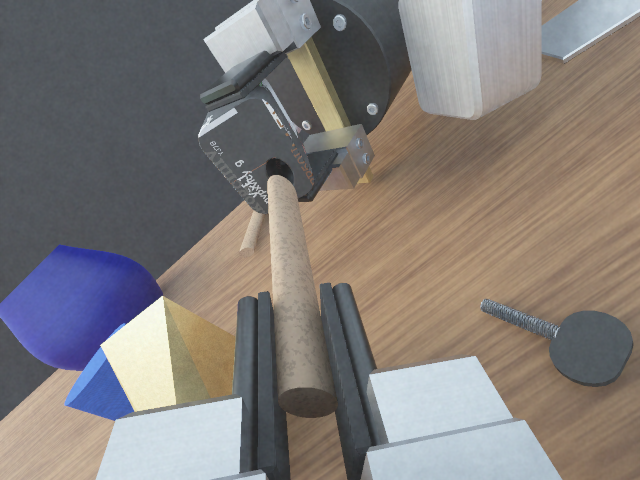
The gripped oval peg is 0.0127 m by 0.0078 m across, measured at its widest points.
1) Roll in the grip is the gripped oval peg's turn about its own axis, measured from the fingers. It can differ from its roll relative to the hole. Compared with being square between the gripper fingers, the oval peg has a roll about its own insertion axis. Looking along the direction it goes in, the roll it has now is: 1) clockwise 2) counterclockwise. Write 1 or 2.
2

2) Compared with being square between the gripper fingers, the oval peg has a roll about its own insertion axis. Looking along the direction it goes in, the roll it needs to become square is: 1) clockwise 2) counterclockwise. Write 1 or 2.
1

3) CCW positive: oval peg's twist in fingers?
+26°
